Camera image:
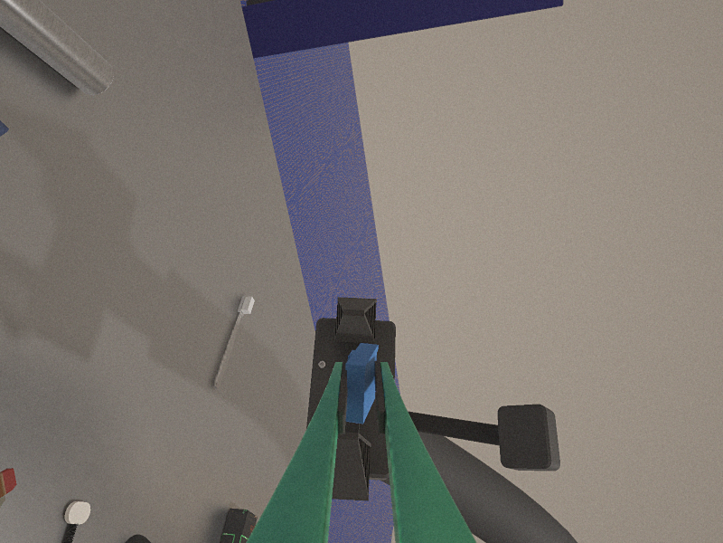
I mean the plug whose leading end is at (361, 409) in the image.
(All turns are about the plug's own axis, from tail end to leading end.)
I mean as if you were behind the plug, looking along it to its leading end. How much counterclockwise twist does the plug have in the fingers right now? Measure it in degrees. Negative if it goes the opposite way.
-13
